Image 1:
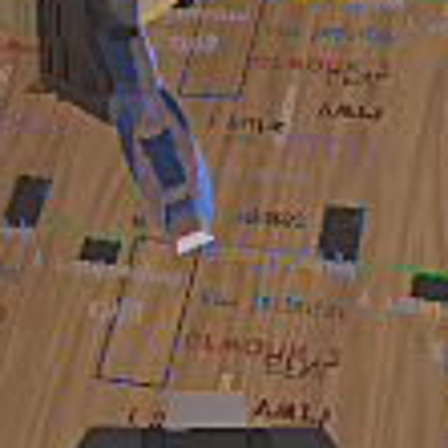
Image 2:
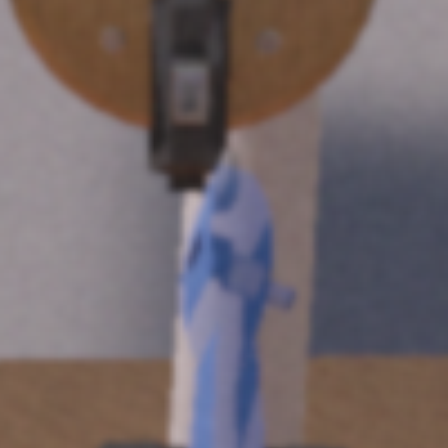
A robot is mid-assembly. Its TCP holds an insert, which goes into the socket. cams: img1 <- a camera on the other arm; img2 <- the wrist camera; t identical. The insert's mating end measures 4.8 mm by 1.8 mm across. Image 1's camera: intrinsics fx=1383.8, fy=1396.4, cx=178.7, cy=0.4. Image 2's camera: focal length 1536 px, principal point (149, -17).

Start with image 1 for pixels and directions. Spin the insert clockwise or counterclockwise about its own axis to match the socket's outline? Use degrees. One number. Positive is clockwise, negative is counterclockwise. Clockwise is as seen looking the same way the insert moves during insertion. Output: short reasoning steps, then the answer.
Across its tip, its midline runs from (173, 249) to (211, 233)
Matched to the socket, that would run from (172, 243) to (212, 239)
So it's rolled about 20° clockwise
=> -20

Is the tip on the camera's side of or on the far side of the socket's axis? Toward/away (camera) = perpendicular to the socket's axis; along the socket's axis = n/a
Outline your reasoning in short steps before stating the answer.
Image 1: tip at (192, 241), socket at (205, 407)
Image 2: tip at (228, 164), socket at (189, 96)
Let g be the gap along the axis, d the offset away from image 1's camera, and s the offset to the right in image 1
s ≈ -1.5 mm
In image 1 it looks 18.5 mm out along the axis: 0.63 g - 0.78 d - 0.01 s = 18.5
In image 2 it looks 4.8 mm across the axis (right is positive): -1.0 d - 0.01 s = 4.8
Solving: g = 23.4 mm, d = -4.8 mm
=> Camera's side

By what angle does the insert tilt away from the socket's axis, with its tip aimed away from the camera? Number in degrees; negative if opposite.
-1

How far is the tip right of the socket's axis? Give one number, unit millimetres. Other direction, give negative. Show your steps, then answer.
Tip at (192, 241), socket at (205, 407)
Gap along the axis ≈ 23.7 mm
Pushed straight in, it lands at (191, 368)
Its miss has a component of 14.4 px left
Scale that way ≈ 9.78 px/mm
Offset = 14.4 / 9.78 = 1.5 mm
=> -1.5
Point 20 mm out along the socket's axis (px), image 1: (205, 293)
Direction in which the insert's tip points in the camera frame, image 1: [0.17, 0.36, -0.92]
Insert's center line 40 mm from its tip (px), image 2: (226, 368)
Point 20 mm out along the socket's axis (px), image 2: (189, 142)
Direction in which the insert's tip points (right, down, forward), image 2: [0.05, -0.39, 0.92]
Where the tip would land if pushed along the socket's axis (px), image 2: (224, 107)

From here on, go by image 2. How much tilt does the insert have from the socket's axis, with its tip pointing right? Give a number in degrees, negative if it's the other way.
1

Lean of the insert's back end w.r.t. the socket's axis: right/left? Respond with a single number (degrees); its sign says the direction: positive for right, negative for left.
-1

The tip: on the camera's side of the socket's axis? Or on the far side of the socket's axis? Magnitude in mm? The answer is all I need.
Far side, 1.6 mm

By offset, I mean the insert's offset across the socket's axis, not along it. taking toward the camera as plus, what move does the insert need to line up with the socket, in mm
+1.6 mm

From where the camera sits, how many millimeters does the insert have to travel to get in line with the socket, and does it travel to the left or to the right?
4.7 mm, to the left

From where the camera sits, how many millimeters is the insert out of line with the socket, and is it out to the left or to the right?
4.7 mm, to the right
